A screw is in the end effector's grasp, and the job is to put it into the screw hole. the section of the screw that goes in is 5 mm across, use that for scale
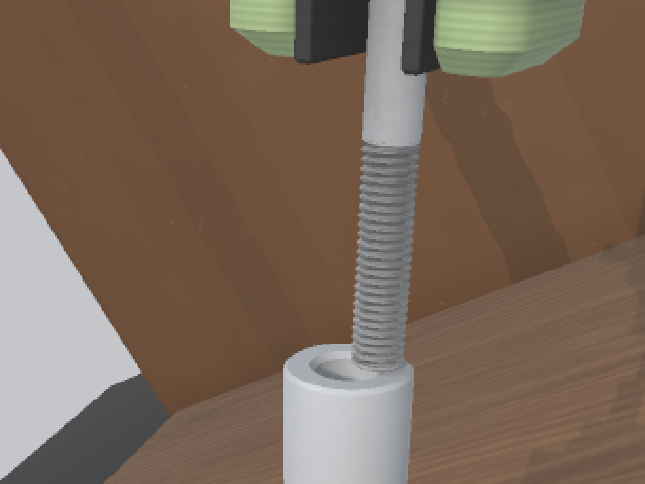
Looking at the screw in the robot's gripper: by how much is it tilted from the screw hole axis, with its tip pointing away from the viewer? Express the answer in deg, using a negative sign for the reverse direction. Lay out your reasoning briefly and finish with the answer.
If it were straight, the screw would be seen about 68° from end-on
It's seen about 66° from end-on
Its back end leans 68 - 66 = 2° toward the viewer, so its tip points away from the viewer
Answer: 2

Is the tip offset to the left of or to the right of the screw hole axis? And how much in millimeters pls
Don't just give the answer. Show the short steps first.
Tip at (377, 361), screw hole at (348, 365)
Gap along the axis ≈ 0.4 mm
Pushed straight in, it lands at (376, 366)
Its miss has a component of 28.6 px to the right
Scale that way ≈ 10.79 px/mm
Offset = 28.6 / 10.79 = 2.7 mm
Answer: Right, 2.7 mm

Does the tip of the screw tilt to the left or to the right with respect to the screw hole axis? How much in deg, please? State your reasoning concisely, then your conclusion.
Tip at (377, 361)
30 mm back along its center line: (400, 10)
If it were straight, that would be at (392, 9)
The difference has a component of 7.8 px to the right
At about 12.76 px/mm, that's 7.8 / 12.76 = 0.6 mm
Its back end leans asin(0.6 / 30) = 1° that way, so its tip points to the left
Answer: Left, 1°

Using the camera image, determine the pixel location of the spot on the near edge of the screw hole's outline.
(347, 378)

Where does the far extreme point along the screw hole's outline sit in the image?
(349, 353)

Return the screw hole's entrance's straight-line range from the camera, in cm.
8.9 cm

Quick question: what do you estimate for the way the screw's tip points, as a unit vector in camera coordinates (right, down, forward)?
[-0.03, 0.89, 0.46]

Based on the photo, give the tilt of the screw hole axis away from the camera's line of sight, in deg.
68°

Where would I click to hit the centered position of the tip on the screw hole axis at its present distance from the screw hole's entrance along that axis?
(348, 360)

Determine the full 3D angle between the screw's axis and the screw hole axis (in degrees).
2°
